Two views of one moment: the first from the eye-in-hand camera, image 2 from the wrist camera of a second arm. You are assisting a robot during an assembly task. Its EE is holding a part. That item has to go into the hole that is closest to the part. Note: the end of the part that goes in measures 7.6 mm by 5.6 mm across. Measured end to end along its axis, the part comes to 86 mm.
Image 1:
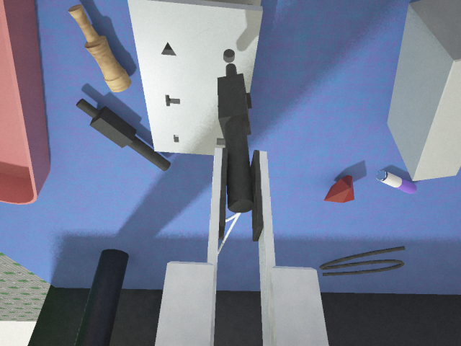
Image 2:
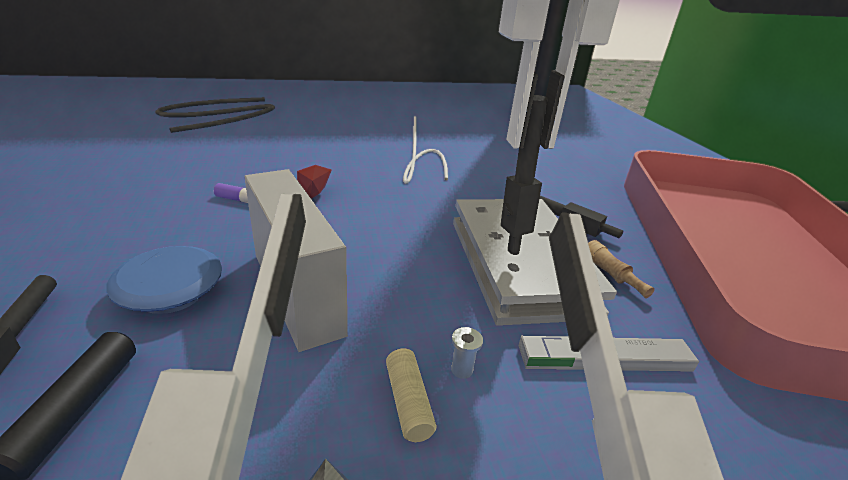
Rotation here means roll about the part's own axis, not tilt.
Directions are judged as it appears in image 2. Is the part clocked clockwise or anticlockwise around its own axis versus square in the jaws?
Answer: Anticlockwise

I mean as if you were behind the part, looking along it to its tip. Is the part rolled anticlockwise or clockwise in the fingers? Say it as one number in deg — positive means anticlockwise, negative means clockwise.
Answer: 15

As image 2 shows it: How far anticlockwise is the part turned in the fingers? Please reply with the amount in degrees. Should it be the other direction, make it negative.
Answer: 15
